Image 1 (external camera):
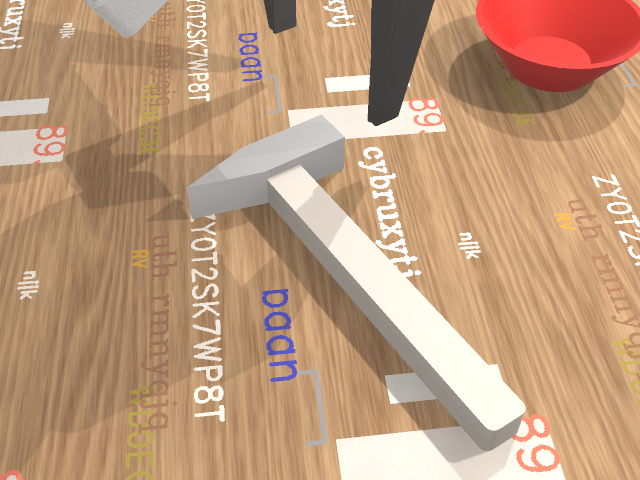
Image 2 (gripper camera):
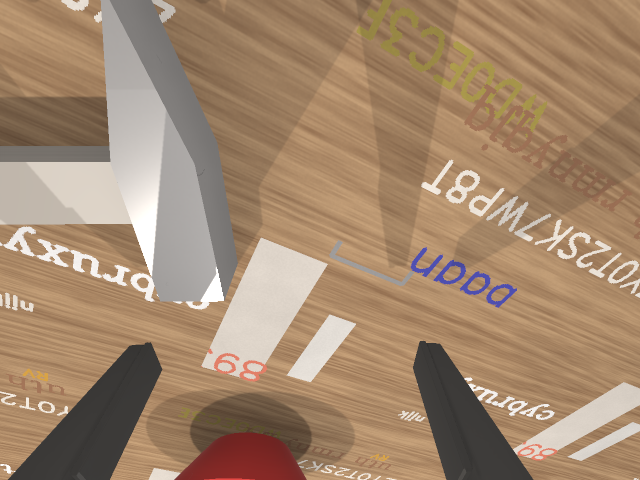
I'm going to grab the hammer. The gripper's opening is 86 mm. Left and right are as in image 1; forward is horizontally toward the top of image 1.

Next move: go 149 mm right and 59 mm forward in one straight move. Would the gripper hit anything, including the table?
Yes
